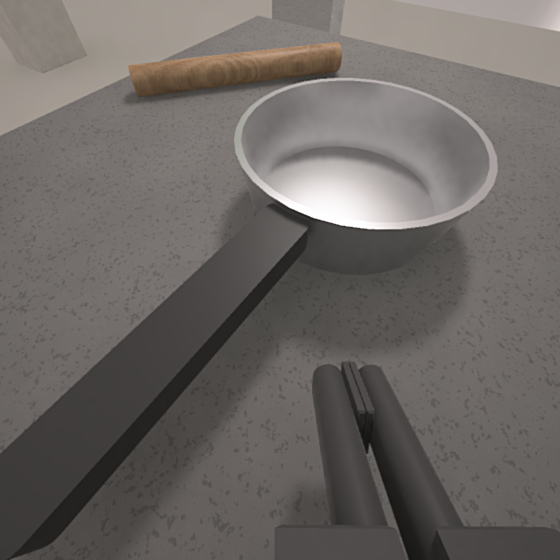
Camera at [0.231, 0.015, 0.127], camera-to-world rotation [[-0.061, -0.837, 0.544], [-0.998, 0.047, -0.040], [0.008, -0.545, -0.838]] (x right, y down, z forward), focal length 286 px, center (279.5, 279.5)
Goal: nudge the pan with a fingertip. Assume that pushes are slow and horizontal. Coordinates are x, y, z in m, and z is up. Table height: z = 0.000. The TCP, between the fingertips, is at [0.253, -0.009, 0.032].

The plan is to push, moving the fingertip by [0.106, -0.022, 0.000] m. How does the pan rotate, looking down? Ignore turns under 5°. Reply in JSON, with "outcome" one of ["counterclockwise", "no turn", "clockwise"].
{"outcome": "no turn"}

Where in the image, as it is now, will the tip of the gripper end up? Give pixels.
[349, 170]

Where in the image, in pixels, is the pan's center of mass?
[341, 189]

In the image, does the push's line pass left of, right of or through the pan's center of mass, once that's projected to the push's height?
Through it

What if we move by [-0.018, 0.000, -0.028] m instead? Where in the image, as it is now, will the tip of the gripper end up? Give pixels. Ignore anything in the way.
[339, 449]
